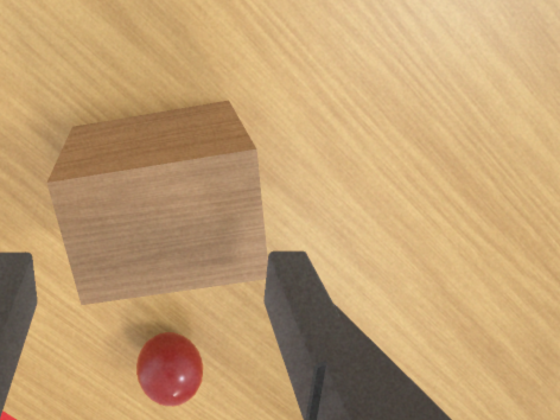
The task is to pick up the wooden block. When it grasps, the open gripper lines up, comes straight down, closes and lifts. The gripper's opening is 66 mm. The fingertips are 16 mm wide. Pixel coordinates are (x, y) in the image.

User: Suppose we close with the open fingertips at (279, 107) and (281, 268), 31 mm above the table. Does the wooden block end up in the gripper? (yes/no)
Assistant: no
